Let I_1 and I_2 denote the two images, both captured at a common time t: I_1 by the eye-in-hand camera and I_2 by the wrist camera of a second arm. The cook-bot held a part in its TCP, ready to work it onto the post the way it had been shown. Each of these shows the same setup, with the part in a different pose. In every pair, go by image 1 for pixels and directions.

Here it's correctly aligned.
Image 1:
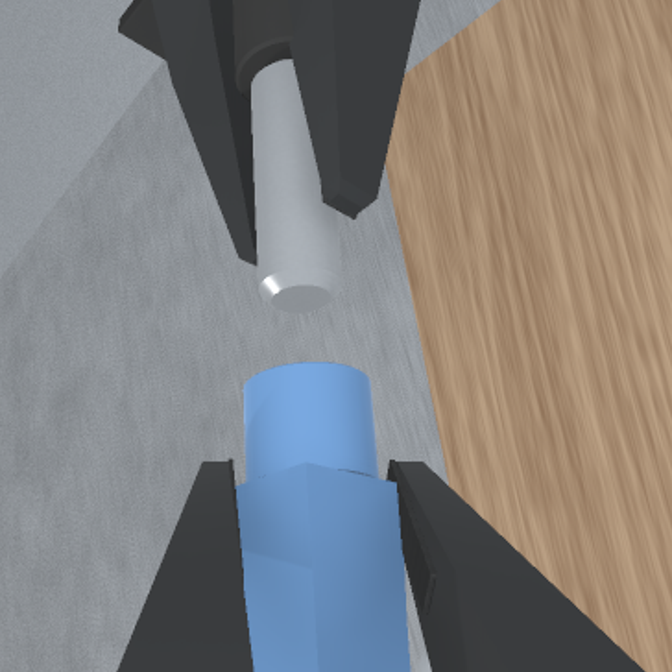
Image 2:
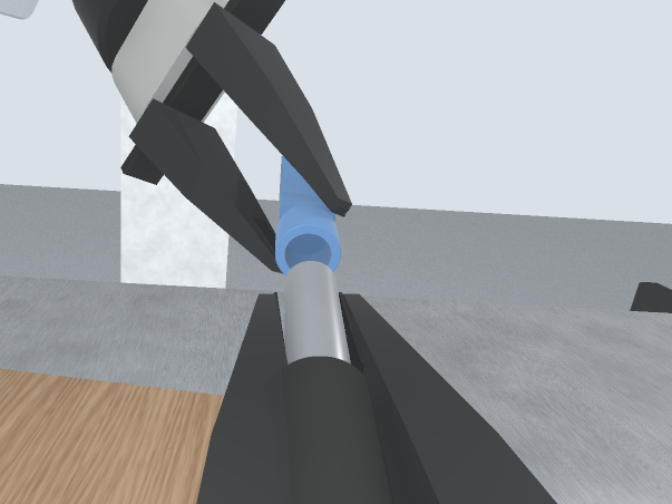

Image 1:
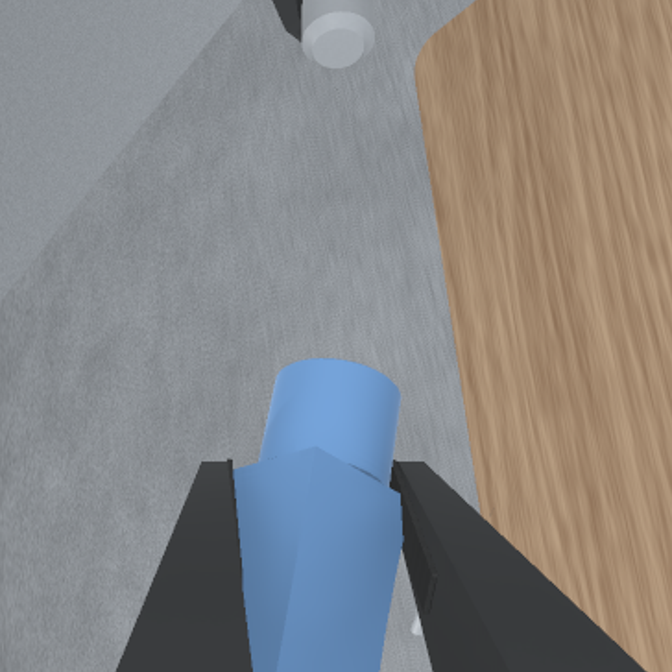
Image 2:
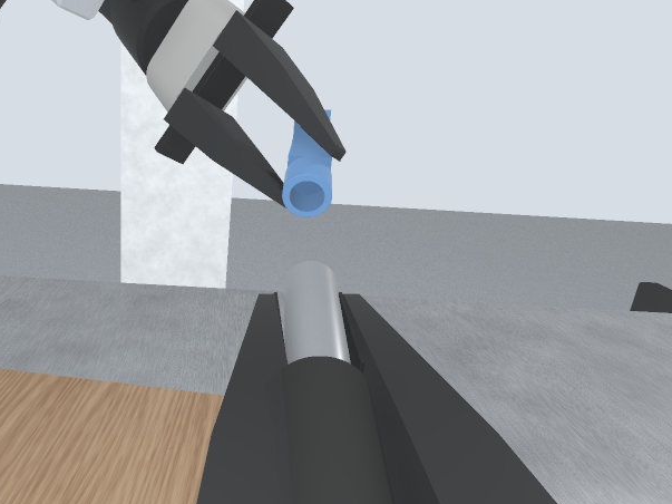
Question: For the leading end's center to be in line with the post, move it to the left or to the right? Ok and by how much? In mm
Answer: Right, 0.3 mm
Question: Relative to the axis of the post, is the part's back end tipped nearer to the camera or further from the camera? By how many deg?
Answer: Nearer, 4°
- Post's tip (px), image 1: (338, 49)
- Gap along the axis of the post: 69.0 mm

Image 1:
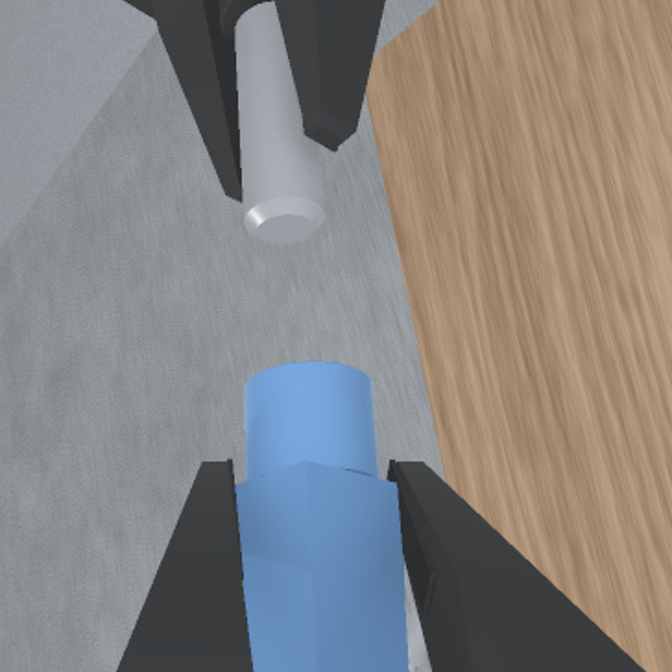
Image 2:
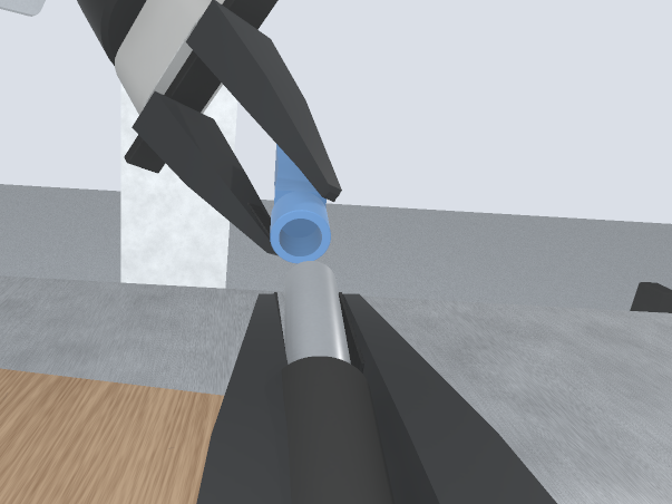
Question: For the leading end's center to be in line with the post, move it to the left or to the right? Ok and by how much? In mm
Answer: Left, 1.8 mm
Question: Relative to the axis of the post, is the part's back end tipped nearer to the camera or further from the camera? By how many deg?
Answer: Nearer, 2°
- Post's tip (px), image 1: (284, 230)
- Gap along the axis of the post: 28.5 mm
